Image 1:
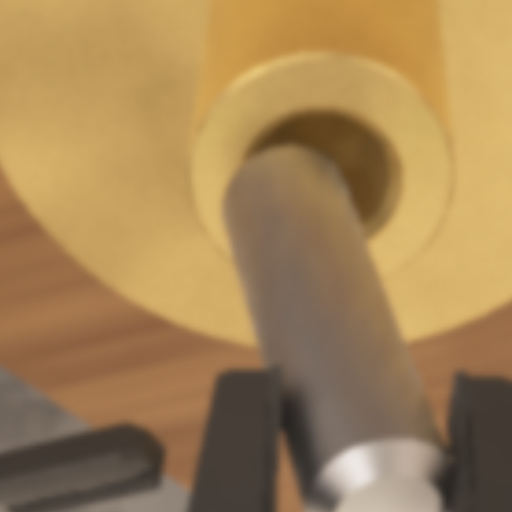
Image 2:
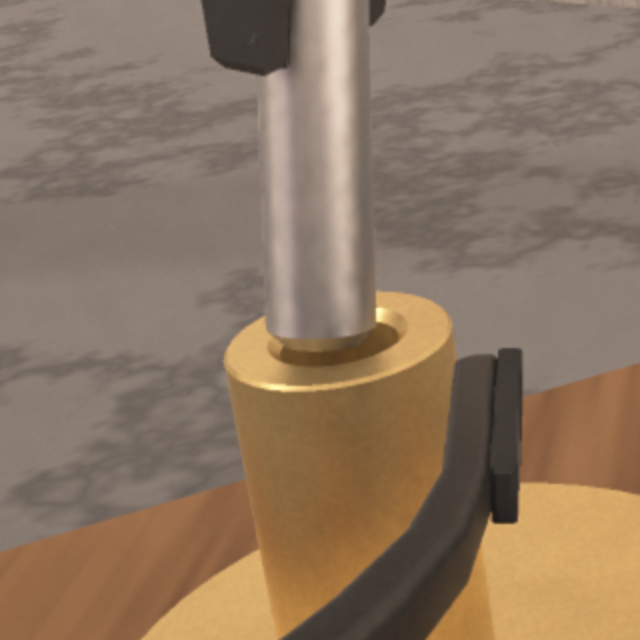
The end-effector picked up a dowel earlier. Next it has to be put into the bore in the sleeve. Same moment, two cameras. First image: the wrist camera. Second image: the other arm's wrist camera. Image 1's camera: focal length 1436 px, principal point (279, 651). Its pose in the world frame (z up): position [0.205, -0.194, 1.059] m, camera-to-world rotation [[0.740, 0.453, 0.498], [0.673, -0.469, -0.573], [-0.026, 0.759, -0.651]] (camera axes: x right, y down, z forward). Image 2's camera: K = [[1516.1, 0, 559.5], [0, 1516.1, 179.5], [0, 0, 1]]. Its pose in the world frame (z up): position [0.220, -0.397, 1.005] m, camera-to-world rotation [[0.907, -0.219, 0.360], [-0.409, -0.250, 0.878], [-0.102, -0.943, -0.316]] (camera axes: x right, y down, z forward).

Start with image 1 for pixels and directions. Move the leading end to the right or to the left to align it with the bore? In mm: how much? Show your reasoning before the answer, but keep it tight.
Leading end at (280, 193), bore at (321, 183)
Gap along the axis ≈ 1.0 mm
Pushed straight in, it lands at (280, 187)
Its miss has a component of 40.6 px to the left
Scale that way ≈ 10.8 px/mm
Offset = 40.6 / 10.8 = 3.8 mm
So: 3.8 mm right
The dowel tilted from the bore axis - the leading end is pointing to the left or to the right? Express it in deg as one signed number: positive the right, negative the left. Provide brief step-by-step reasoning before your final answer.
Leading end at (280, 193)
30 mm back along its center line: (349, 402)
If it were straight, that would be at (270, 403)
The difference has a component of 79.2 px to the right
At about 12.68 px/mm, that's 79.2 / 12.68 = 6.2 mm
Its rear end leans asin(6.2 / 30) = 12° that way, so its leading end points to the left
So: -12
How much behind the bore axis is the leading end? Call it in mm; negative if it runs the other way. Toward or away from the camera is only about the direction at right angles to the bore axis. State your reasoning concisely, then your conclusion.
Image 1: leading end at (280, 193), bore at (321, 183)
Image 2: leading end at (322, 342), bore at (338, 335)
Let g be the gap along the axis, d the offset away from image 1's camera, and s the offset to the right in image 1
s ≈ -3.8 mm
In image 1 it looks 0.9 mm out along the axis: 0.52 g + 0.85 d + 0.02 s = 0.9
In image 2 it looks -0.4 mm out along the axis: 0.92 g - 0.23 d + 0.32 s = -0.4
Solving: g = 1.0 mm, d = 0.5 mm
So: 0.5
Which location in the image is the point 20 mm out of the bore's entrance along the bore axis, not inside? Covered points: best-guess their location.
(319, 314)
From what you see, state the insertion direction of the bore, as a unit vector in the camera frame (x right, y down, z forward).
[0.03, -0.76, 0.65]
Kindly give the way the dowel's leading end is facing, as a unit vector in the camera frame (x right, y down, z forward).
[-0.18, -0.75, 0.63]
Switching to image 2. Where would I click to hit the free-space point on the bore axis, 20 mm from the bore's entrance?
(309, 160)
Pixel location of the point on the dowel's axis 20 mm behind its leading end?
(316, 154)
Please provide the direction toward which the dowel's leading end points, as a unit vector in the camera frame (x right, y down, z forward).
[0.01, 0.99, 0.13]
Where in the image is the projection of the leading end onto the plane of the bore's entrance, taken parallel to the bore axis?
(323, 350)
